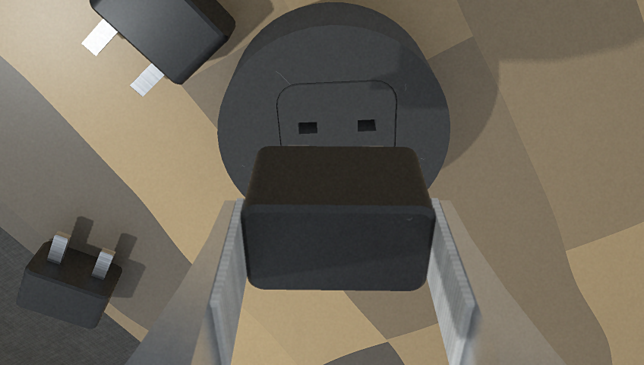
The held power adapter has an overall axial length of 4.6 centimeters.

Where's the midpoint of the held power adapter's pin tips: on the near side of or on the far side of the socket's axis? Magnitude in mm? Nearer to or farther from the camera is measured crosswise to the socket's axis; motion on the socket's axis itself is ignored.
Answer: Near side, 9.7 mm
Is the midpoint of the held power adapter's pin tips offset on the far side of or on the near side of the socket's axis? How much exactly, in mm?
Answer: Near side, 9.7 mm
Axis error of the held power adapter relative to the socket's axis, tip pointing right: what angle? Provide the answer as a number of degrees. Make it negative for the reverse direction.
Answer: 1
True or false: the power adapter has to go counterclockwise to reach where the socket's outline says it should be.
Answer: True.
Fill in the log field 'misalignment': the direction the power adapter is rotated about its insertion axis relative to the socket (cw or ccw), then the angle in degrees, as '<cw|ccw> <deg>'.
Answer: cw 3
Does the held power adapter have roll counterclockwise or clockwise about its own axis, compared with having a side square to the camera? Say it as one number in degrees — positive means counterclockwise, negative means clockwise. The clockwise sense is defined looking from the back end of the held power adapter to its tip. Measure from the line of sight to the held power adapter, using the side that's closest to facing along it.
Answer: -2
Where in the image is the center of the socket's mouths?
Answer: [337, 126]
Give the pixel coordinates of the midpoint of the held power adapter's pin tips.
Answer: [335, 150]
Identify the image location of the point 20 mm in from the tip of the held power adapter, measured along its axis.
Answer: [336, 187]
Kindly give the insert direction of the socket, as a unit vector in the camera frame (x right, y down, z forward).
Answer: [0.00, -0.54, 0.84]
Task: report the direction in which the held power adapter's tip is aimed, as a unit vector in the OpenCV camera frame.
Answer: [0.01, -0.54, 0.84]
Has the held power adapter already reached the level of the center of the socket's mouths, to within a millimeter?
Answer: No
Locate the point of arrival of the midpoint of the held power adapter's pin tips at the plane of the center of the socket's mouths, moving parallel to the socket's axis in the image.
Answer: [333, 102]
